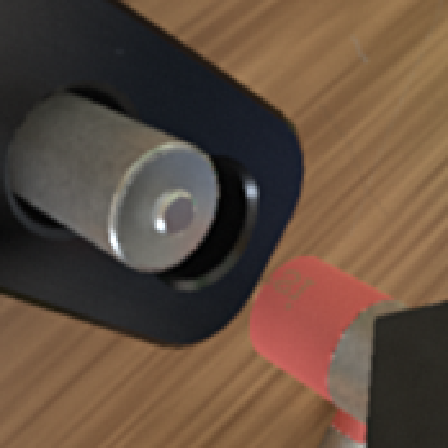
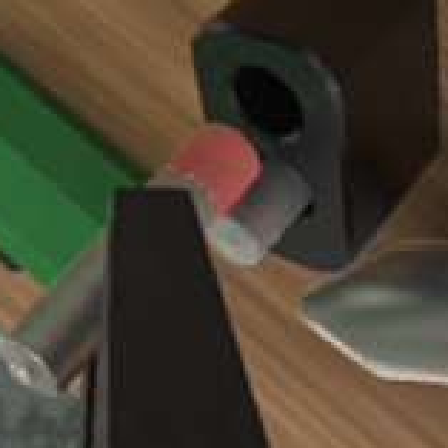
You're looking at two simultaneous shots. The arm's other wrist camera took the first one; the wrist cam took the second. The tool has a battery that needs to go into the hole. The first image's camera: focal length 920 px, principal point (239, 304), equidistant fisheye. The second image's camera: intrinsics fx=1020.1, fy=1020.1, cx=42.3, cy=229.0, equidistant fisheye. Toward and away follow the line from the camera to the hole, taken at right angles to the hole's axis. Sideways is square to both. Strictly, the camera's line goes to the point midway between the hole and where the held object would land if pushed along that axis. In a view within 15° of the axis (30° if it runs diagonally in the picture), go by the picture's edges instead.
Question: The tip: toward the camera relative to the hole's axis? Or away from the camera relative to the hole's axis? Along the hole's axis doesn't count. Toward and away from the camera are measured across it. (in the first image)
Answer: away
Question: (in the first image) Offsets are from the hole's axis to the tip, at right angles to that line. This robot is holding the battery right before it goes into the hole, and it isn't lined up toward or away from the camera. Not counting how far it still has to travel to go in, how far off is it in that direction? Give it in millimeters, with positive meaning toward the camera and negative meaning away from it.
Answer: -2.0 mm
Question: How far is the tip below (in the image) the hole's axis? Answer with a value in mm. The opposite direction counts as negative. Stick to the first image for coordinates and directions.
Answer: 3.0
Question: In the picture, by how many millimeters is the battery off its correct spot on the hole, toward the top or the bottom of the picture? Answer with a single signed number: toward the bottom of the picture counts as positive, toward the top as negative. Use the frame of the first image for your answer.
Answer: +3.0 mm
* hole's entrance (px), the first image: (204, 224)
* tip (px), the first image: (289, 306)
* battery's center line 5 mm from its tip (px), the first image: (326, 328)
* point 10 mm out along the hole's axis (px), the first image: (271, 259)
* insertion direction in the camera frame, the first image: [-0.66, -0.39, 0.64]
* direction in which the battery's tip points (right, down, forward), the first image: [-0.63, -0.39, 0.67]
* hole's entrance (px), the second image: (264, 104)
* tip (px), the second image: (230, 150)
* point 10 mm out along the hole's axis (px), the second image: (226, 141)
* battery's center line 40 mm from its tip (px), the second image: (47, 347)
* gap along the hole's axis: 13.1 mm
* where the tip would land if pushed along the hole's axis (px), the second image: (280, 99)
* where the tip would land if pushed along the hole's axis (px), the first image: (202, 256)
